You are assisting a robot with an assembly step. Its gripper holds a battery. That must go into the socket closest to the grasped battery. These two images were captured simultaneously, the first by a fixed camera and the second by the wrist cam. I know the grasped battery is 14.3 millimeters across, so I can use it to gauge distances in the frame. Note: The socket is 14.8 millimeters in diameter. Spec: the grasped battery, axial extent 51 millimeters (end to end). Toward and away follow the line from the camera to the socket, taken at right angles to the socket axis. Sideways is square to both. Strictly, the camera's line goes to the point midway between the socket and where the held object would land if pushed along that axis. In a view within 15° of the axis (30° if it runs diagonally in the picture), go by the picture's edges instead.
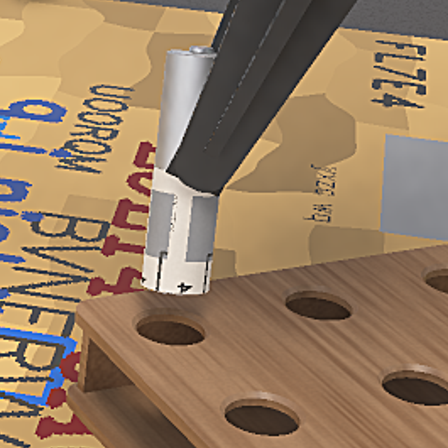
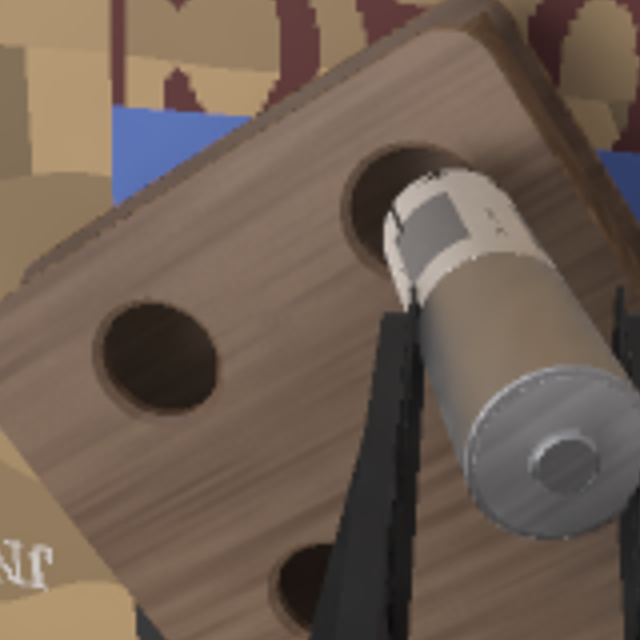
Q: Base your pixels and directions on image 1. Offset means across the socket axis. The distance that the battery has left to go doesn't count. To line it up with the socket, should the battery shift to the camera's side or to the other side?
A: the camera's side

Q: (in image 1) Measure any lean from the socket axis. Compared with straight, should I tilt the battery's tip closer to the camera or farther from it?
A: Farther from the camera.

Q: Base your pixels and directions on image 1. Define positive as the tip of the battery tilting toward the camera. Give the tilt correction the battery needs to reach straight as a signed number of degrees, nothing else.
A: -17
